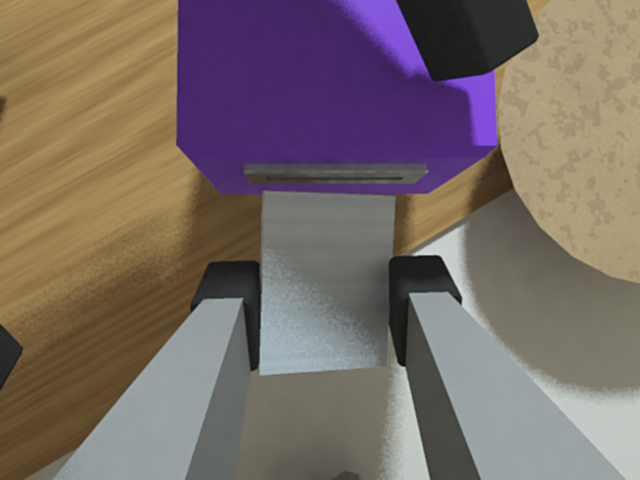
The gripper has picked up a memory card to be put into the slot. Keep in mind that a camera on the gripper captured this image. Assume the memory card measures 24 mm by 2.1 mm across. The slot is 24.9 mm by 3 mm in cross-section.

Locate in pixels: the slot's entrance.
(334, 178)

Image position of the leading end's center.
(330, 193)

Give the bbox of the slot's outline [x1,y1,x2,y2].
[265, 176, 404, 180]

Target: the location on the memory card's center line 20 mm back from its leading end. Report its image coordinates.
(326, 304)

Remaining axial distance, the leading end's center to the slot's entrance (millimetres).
3 mm

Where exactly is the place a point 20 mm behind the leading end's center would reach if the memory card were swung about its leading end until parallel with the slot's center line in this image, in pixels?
(332, 307)

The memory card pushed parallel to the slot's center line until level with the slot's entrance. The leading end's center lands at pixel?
(330, 175)

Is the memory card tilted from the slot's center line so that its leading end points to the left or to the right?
right

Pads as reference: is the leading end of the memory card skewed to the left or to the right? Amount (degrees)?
4 degrees right

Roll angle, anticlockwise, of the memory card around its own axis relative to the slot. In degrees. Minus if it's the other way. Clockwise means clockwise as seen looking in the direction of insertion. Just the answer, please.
-15

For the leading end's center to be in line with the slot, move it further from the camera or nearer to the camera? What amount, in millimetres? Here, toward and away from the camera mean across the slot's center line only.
3 mm further

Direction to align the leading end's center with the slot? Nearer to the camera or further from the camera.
further

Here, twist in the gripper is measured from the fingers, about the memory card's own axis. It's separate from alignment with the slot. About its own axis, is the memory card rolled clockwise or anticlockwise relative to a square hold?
clockwise

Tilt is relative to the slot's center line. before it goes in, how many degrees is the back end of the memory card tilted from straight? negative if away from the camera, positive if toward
-10°

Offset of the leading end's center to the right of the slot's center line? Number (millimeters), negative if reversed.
-1

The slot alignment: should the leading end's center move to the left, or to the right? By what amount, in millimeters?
1 mm right
